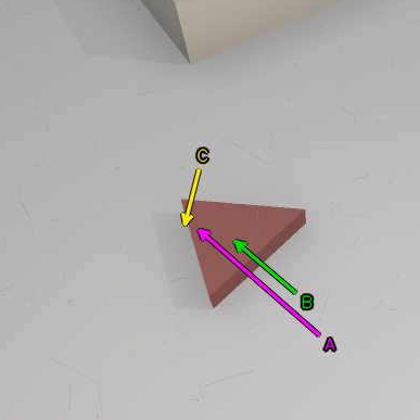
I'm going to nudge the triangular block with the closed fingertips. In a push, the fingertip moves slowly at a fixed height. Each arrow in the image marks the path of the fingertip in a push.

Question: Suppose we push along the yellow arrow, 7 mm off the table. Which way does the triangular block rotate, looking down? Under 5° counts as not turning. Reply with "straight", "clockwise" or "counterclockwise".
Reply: counterclockwise

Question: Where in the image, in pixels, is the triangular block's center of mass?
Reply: (233, 239)

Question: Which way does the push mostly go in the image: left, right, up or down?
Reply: down

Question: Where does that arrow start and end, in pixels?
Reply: From (198, 170) to (185, 223)
